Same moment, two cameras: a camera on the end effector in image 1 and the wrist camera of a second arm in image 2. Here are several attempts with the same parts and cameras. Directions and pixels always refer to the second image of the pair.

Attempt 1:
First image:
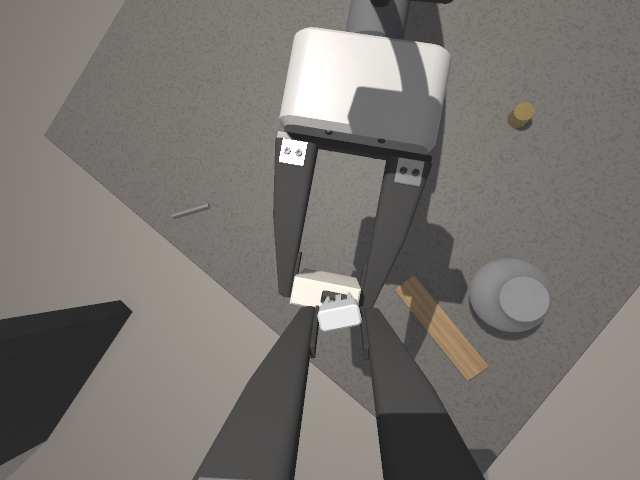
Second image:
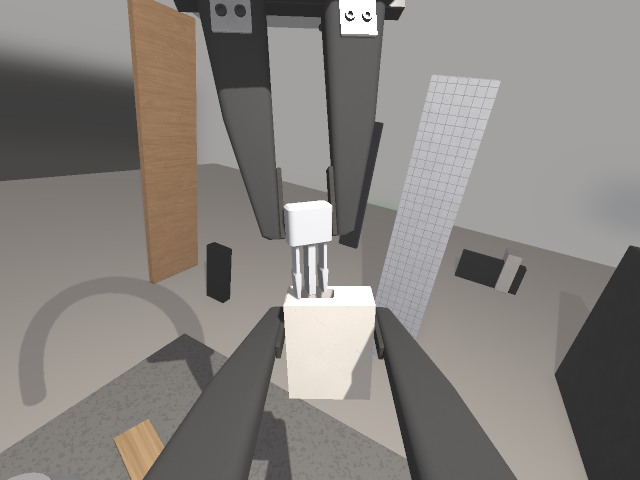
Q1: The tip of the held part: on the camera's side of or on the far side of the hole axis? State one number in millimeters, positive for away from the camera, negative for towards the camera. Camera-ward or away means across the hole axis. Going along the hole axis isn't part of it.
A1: 0.0
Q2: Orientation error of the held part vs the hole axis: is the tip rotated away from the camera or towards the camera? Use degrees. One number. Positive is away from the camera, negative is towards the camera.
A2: 0
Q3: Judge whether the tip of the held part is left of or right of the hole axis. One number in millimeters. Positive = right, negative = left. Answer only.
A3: -2.9
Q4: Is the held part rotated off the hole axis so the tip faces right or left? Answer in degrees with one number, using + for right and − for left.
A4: 0
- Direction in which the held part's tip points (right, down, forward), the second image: [0.01, 0.94, 0.35]

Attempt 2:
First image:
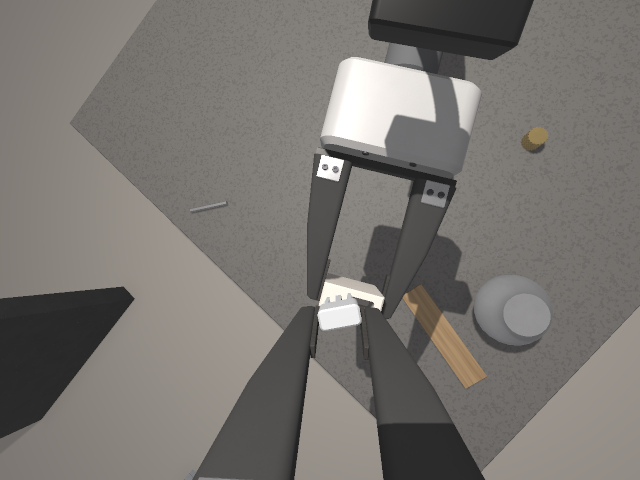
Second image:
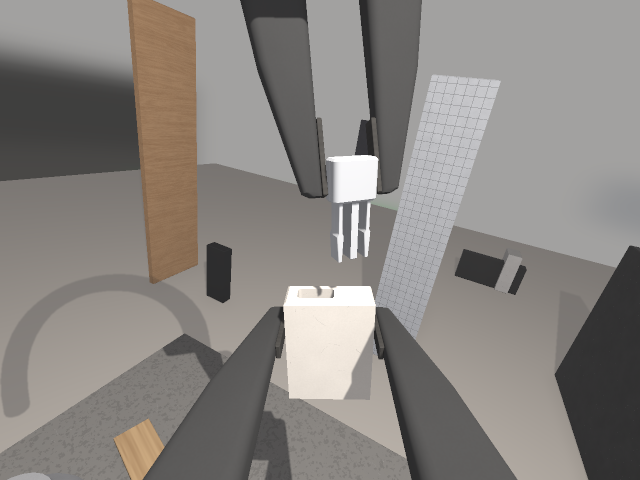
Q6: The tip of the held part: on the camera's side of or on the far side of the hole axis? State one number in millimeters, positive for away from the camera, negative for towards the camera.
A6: -3.1
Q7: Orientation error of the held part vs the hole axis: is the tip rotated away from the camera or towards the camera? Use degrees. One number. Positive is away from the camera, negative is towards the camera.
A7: 1
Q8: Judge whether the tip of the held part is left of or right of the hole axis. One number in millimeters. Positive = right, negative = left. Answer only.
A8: 16.3
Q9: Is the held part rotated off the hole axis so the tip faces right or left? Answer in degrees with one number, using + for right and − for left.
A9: 0
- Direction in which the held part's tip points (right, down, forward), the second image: [0.01, 0.93, 0.36]

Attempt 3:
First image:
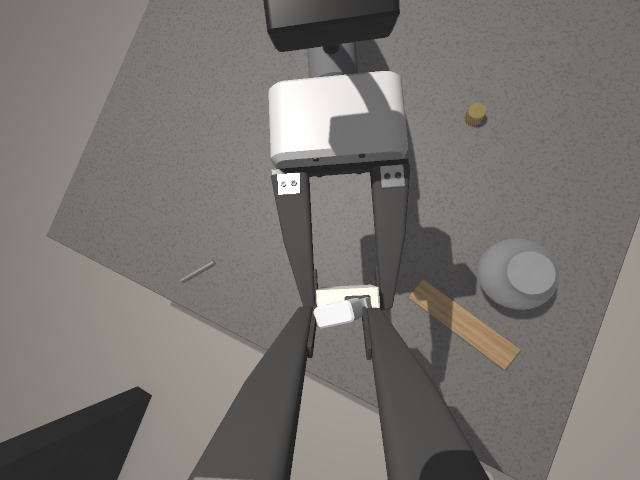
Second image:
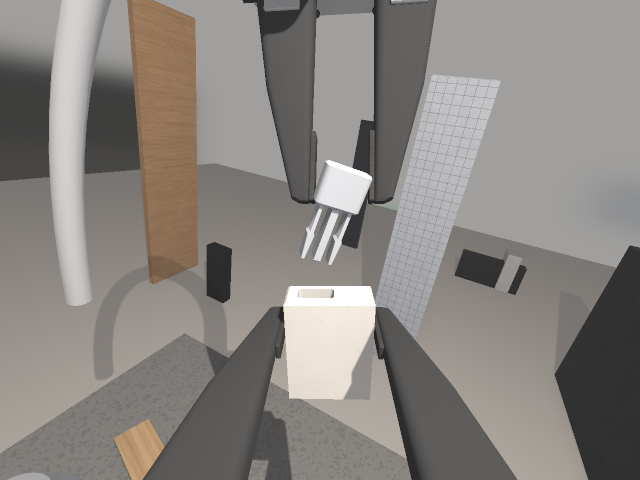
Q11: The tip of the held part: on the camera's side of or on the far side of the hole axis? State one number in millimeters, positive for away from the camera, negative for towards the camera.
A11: 0.4
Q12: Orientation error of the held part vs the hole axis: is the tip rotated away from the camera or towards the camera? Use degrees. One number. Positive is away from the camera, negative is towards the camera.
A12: 1
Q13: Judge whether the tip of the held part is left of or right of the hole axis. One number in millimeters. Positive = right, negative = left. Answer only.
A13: 0.0
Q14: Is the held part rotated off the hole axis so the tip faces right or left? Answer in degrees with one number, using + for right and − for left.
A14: -20
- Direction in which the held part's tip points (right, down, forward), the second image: [-0.33, 0.88, 0.34]

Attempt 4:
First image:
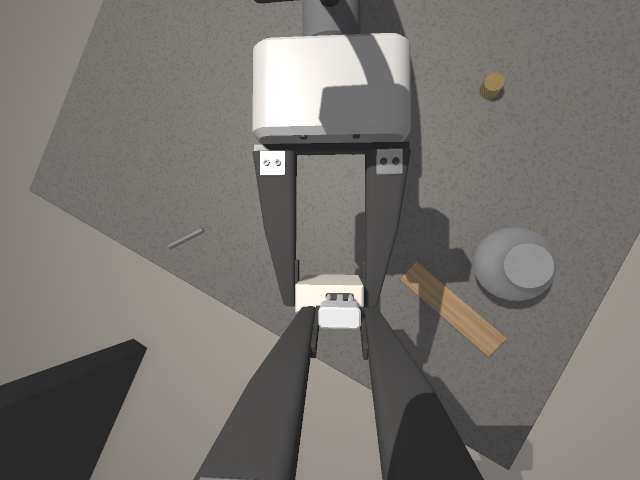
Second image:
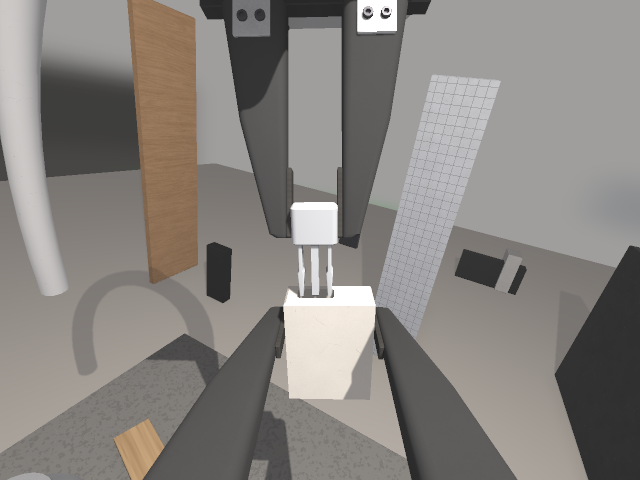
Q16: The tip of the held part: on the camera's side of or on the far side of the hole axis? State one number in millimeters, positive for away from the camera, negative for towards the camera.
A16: 0.0
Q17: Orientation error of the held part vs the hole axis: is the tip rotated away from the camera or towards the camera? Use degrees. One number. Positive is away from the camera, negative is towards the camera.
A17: 0
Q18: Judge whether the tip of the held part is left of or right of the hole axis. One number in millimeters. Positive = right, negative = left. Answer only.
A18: 0.0
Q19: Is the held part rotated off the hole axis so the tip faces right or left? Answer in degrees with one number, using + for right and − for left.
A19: 0
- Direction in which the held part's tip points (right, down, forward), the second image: [0.01, 0.94, 0.35]
